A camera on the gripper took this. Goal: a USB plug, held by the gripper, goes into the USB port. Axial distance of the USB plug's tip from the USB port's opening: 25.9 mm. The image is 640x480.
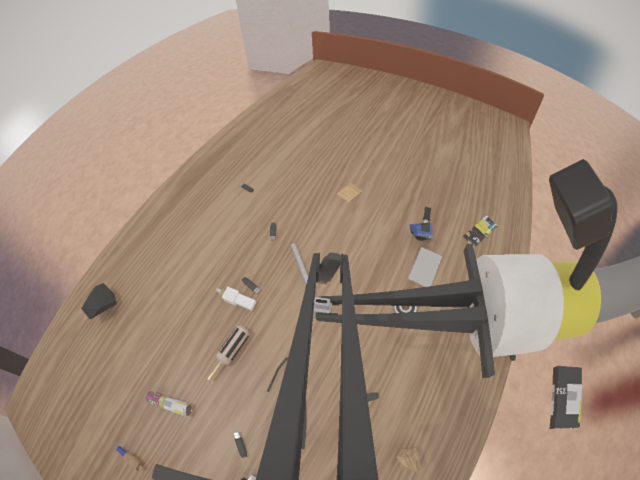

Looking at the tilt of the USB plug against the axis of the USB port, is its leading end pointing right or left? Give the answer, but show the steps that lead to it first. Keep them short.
Leading end at [320, 282]
30 mm back along its center line: [332, 259]
If it were straight, that would be at [318, 256]
The difference has a component of 13.7 px right
At about 1.87 px/mm, that's 13.7 / 1.87 = 7.3 mm
Its rear end leans asin(7.3 / 30) = 14° that way, so its leading end points left
Final answer: Left
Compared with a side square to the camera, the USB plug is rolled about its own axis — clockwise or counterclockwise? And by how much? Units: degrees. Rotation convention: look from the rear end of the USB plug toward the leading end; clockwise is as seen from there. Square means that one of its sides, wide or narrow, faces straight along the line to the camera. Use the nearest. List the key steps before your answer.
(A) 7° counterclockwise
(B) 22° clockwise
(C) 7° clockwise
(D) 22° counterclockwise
Across its leading end, its midline runs from [314, 281] to [327, 282]
Square to the camera, that would run from [315, 278] to [326, 285]
So it's rolled about 22° counterclockwise
Final answer: D
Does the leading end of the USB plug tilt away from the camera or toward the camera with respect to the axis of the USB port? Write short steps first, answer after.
Leading end at [320, 282]
30 mm back along its center line: [332, 259]
If it were straight, that would be at [318, 256]
The difference has a component of 3.4 px toward the camera
At about 1.6 px/mm, that's 3.4 / 1.6 = 2.1 mm
Its rear end leans asin(2.1 / 30) = 4° that way, so its leading end points away from the camera
Final answer: Away
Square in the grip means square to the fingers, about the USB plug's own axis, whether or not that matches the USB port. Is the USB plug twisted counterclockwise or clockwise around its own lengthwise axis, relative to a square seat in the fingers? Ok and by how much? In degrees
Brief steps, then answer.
Across its leading end, its midline runs from [314, 281] to [327, 282]
Square in the fingers, that would run from [314, 281] to [327, 282]
So it's rolled about 0°
Final answer: 0°
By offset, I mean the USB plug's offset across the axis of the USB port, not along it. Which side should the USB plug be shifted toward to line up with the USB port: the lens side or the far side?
the lens side
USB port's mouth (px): [321, 301]
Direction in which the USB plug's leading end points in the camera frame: [-0.21, 0.49, 0.84]
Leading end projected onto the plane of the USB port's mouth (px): [322, 298]
